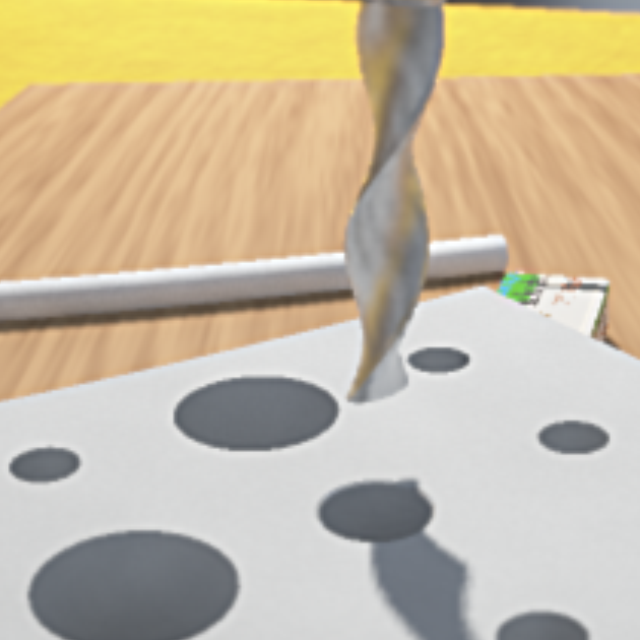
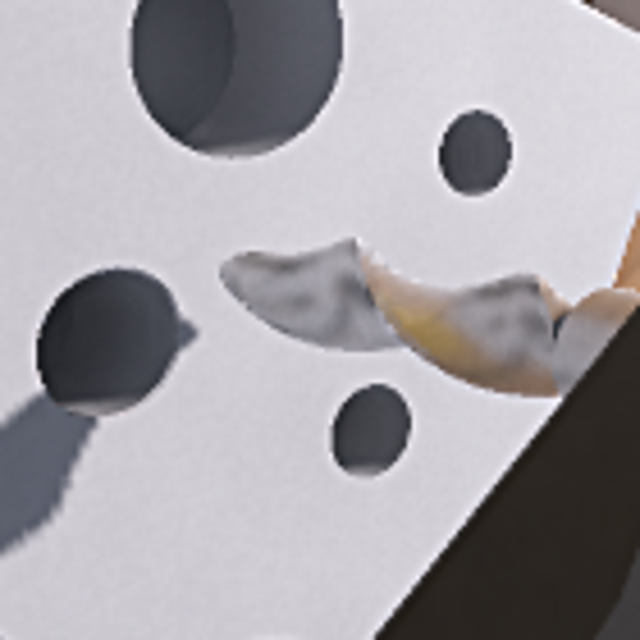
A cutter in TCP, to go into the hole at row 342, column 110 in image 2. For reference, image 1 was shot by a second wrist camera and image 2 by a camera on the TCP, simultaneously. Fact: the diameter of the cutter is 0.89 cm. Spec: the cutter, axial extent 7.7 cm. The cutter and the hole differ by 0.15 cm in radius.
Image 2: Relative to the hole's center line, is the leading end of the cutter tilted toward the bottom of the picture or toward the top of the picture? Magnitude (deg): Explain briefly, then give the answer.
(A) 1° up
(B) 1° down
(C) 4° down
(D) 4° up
Leading end at (266,275)
30 mm back along its center line: (489,325)
If it were straight, that would be at (481,297)
The difference has a component of 26.9 px toward the bottom of the picture
At about 13.95 px/mm, that's 26.9 / 13.95 = 1.9 mm
Its back end leans asin(1.9 / 30) = 4° that way, so its leading end points toward the top of the picture
Answer: D

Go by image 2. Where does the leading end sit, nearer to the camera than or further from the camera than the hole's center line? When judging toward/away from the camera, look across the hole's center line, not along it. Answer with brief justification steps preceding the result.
Image 2: leading end at (266,275), hole at (110,342)
Image 1: leading end at (377,389), hole at (375,509)
Let g be the gap along the axis, d the offset away from image 2's camera, and s the offset downward in image 2
s ≈ -6.9 mm
In image 2 it looks 10.3 mm out along the axis: 0.46 g + 0.89 d + 0.04 s = 10.3
In image 1 it looks 13.1 mm out along the axis: 0.85 g + 0.36 d - 0.39 s = 13.1
Solving: g = 9.2 mm, d = 7.1 mm
Answer: Further

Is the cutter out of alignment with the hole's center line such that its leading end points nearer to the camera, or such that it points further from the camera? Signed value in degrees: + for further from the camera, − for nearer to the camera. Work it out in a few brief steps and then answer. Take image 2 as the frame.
Leading end at (266,275)
30 mm back along its center line: (489,325)
If it were straight, that would be at (481,297)
The difference has a component of 13.8 px further from the camera
At about 11.15 px/mm, that's 13.8 / 11.15 = 1.2 mm
Its back end leans asin(1.2 / 30) = 2° that way, so its leading end points nearer to the camera
Answer: -2
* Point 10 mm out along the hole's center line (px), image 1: (373,426)
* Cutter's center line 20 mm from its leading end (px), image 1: (388,215)
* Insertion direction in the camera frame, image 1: [0.00, 0.98, 0.18]
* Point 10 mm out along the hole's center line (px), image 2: (170,352)
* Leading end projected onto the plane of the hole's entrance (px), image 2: (210,269)
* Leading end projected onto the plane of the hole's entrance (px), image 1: (379,462)
